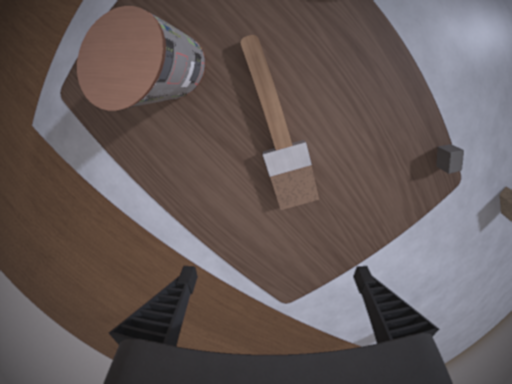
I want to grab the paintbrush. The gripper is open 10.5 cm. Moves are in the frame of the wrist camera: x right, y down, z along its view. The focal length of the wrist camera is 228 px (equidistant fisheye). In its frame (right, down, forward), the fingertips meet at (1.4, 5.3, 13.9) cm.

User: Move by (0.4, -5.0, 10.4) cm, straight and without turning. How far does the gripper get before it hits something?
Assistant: All the way

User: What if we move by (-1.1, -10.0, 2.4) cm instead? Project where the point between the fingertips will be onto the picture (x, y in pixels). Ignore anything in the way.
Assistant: (260, 128)

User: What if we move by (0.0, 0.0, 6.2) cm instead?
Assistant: (271, 250)

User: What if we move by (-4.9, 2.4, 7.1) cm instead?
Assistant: (219, 271)

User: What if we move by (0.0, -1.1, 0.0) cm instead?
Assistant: (277, 259)

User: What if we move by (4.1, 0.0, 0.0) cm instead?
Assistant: (337, 271)

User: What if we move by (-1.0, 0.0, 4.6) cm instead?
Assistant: (260, 255)

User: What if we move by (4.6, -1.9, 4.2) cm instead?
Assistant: (327, 233)

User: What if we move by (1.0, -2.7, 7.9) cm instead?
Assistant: (280, 218)
